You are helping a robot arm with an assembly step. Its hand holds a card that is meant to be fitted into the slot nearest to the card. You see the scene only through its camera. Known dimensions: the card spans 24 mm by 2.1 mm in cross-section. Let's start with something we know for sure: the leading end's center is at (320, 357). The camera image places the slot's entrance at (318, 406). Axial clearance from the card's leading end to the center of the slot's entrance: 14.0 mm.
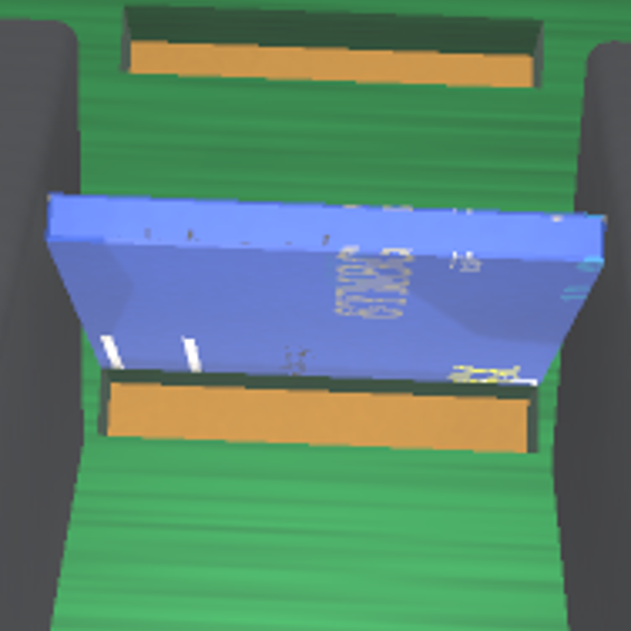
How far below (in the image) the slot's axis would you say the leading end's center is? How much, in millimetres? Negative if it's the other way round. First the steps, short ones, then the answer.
Leading end at (320, 357), slot at (318, 406)
Gap along the axis ≈ 14.0 mm
Pushed straight in, it lands at (318, 398)
Its miss has a component of 8.0 px up in the image
Scale that way ≈ 16.59 px/mm
Offset = 8.0 / 16.59 = 0.5 mm
Final answer: -0.5

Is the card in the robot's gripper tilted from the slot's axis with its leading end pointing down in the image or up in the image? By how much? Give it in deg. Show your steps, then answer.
Leading end at (320, 357)
30 mm back along its center line: (325, 236)
If it were straight, that would be at (325, 236)
The difference has a component of 0.0 px up in the image
At about 22.39 px/mm, that's 0.0 / 22.39 = 0.0 mm
Its tail end leans asin(0.0 / 30) = 0° that way
Final answer: 0°

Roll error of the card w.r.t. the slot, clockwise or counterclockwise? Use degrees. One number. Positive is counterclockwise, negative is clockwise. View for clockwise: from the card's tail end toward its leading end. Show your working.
Across its leading end, its midline runs from (102, 349) to (539, 366)
Matched to the slot, that would run from (102, 349) to (539, 366)
So it's rolled about 0°
Final answer: 0

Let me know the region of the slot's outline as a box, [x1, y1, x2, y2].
[96, 361, 539, 453]

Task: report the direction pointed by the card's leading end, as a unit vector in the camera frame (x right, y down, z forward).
[0.01, 0.29, 0.96]

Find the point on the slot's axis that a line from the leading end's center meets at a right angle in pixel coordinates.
(319, 366)
